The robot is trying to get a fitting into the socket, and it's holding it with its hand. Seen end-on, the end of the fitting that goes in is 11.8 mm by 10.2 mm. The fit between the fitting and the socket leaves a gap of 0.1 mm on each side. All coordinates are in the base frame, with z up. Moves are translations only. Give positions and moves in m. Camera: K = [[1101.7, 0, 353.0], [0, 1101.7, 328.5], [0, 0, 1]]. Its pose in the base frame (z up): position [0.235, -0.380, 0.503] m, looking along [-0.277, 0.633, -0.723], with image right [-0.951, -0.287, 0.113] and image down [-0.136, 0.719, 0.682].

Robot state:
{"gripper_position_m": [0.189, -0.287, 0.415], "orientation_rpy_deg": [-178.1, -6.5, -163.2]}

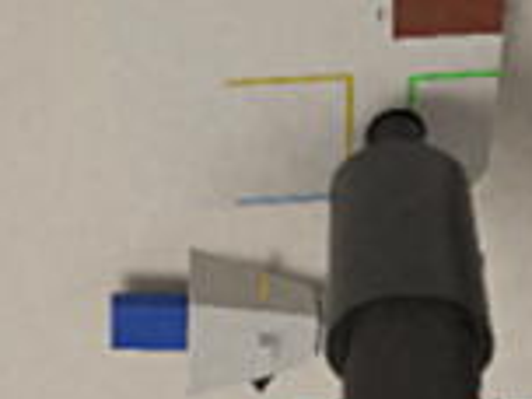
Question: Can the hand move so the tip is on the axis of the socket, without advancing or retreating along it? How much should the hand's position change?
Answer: [0.000, 0.000, 0.000]

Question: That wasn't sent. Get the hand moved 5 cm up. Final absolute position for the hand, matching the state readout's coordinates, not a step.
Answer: [0.189, -0.287, 0.465]
